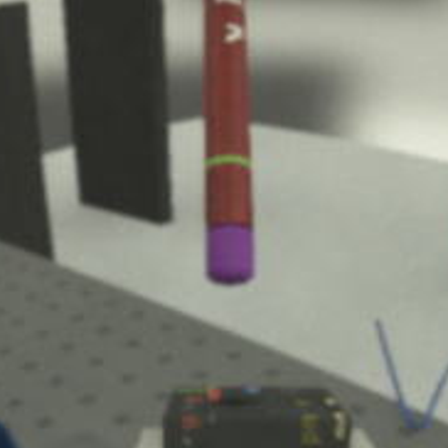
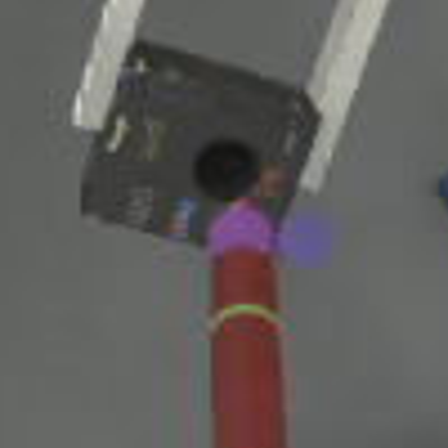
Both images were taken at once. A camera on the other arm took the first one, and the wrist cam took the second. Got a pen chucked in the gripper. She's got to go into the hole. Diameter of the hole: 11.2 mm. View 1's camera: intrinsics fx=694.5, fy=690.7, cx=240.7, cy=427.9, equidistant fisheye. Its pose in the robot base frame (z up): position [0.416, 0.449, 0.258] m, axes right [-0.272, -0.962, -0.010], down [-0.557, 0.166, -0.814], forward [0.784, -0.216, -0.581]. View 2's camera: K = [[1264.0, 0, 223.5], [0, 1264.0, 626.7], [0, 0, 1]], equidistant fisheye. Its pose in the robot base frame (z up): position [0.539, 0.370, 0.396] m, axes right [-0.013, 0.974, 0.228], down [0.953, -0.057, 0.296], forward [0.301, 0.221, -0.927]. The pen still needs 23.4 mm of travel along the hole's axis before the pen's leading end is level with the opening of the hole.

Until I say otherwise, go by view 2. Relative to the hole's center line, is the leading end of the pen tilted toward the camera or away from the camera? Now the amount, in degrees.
Toward, 15.9°
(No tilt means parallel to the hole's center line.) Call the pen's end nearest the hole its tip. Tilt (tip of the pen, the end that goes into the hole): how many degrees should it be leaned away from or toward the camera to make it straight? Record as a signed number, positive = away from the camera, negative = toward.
15.9°
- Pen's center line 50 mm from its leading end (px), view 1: (225, 67)
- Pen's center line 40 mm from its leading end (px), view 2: (248, 414)
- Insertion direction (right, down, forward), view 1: [-0.01, 0.97, 0.24]
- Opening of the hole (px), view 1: (231, 399)
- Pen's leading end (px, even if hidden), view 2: (240, 228)
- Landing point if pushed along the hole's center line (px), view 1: (229, 397)
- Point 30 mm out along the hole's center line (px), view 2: (245, 233)
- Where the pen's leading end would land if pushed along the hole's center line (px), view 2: (226, 181)
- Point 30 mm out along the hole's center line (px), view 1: (233, 247)
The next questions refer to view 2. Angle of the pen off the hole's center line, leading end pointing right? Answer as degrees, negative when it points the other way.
8.2
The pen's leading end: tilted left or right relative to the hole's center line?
Right
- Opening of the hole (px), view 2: (227, 172)
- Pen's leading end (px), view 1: (230, 280)
